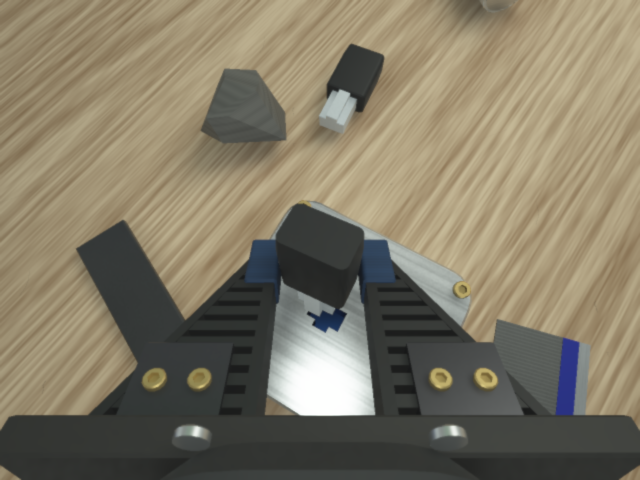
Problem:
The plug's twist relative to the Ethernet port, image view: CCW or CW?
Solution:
CCW
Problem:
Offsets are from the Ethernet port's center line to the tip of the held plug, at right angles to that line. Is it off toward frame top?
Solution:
Yes
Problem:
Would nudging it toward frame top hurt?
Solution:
Yes
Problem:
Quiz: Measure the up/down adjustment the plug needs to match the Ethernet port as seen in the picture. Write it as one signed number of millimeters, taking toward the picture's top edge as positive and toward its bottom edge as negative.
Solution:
-3.8 mm
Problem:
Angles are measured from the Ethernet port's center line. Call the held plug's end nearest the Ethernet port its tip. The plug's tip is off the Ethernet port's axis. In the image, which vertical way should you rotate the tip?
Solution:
Up
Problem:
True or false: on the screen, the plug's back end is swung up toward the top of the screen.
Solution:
True
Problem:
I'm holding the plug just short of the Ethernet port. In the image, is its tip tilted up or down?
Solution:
Down
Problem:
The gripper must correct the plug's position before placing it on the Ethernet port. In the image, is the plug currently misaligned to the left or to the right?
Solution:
To the left
